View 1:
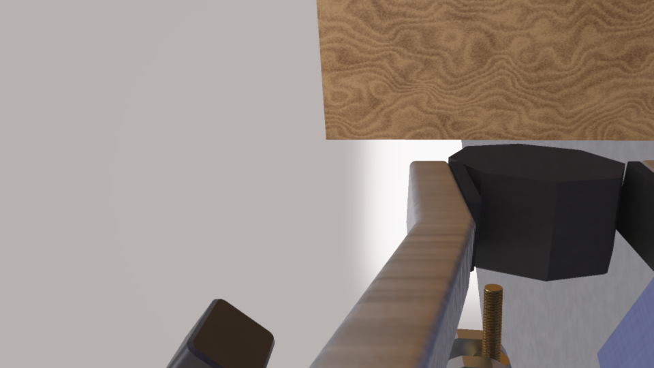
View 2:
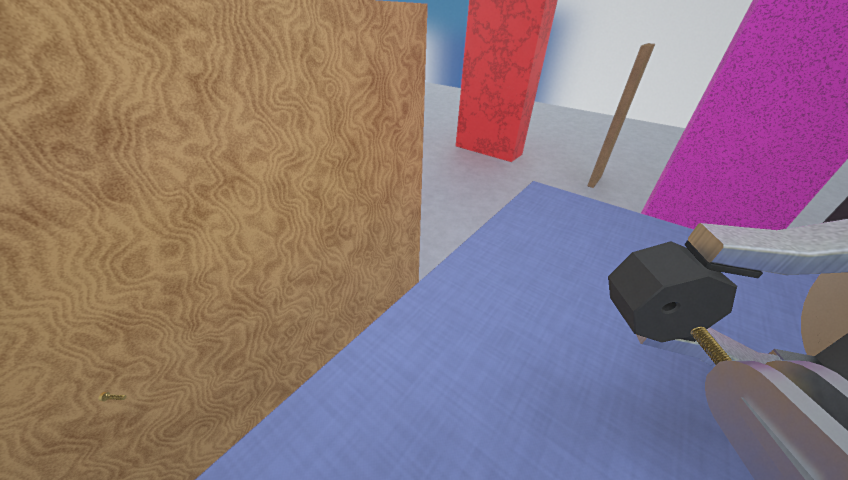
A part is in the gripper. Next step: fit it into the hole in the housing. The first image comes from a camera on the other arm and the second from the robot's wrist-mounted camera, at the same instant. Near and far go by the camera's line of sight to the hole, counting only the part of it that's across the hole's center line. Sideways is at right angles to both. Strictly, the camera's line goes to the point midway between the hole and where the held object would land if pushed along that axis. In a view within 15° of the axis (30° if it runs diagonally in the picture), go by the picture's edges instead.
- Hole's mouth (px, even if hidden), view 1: (510, 239)
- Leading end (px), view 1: (493, 287)
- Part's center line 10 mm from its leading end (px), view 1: (492, 330)
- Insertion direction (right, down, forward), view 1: [0.02, -0.97, -0.26]
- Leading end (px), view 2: (697, 330)
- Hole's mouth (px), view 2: (670, 308)
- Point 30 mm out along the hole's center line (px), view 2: (750, 400)
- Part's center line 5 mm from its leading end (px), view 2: (710, 345)
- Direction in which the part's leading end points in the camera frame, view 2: [0.00, -0.62, 0.79]
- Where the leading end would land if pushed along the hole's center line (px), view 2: (672, 302)
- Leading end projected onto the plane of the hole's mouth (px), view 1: (498, 237)
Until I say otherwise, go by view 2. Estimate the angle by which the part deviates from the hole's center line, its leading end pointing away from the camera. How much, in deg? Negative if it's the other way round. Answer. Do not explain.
-2
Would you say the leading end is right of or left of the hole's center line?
Right
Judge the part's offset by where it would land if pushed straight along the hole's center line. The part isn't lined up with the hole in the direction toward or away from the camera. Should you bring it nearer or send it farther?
Farther
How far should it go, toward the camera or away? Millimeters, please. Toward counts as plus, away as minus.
-2.0 mm
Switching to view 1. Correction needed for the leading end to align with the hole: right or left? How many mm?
2.5 mm right
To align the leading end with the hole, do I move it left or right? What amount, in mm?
2.5 mm right
